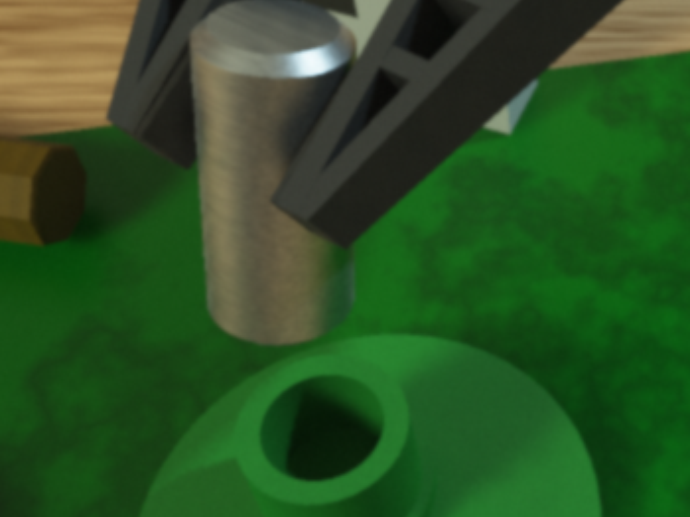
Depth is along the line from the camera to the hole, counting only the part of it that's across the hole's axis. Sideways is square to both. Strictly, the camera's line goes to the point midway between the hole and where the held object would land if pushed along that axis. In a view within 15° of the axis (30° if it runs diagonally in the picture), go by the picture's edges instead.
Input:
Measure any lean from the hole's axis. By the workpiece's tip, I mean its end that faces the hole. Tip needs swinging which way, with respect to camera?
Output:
Away from the camera.
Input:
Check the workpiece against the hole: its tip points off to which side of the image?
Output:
Left
